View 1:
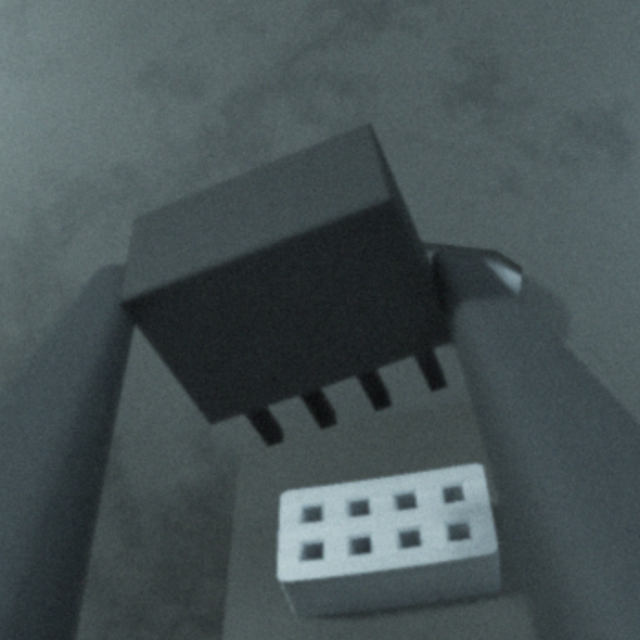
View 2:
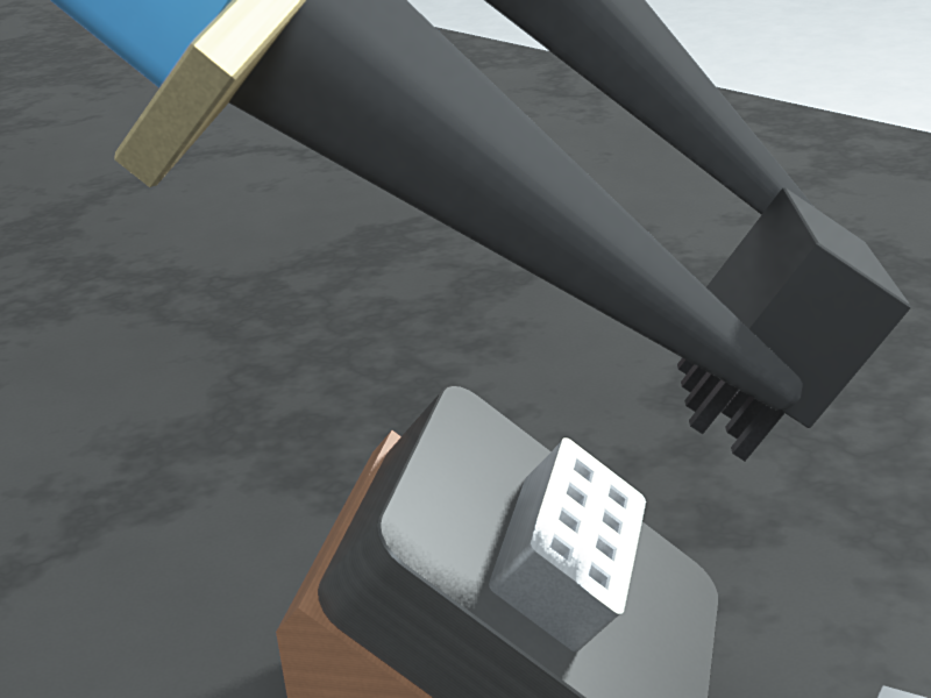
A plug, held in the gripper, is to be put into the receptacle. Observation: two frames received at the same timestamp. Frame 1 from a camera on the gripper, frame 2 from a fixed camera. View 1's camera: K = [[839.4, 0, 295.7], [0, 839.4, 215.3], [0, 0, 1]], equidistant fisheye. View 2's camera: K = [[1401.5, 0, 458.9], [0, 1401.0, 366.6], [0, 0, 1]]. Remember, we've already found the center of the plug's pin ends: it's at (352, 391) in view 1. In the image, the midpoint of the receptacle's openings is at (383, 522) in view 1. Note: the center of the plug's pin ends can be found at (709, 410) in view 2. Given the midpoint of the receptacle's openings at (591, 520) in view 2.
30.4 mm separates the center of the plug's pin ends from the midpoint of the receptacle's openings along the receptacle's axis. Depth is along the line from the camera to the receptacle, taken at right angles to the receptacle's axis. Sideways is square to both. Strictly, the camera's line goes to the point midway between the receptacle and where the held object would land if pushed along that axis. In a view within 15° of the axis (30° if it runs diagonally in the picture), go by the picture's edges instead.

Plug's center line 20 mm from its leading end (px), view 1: (296, 292)
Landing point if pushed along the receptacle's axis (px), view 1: (383, 520)
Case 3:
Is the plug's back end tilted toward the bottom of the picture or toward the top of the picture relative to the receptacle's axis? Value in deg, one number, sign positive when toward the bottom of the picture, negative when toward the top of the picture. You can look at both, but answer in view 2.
-7
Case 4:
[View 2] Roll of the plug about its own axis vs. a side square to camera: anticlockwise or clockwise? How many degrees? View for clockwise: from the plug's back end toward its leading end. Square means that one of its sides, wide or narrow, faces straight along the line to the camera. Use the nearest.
18° anticlockwise
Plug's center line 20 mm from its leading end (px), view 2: (786, 314)
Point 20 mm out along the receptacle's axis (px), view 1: (364, 441)
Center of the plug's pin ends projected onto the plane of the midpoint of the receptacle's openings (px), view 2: (592, 521)
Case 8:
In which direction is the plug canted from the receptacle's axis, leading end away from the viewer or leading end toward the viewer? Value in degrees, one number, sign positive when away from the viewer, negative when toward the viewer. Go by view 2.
-9
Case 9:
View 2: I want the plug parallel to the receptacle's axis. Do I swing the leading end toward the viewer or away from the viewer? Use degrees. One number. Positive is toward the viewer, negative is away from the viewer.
-9
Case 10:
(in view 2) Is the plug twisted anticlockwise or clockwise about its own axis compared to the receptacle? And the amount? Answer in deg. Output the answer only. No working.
3° anticlockwise
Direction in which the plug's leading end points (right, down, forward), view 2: [-0.54, 0.77, 0.34]
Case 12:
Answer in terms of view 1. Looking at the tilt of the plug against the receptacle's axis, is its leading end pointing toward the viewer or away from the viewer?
Away
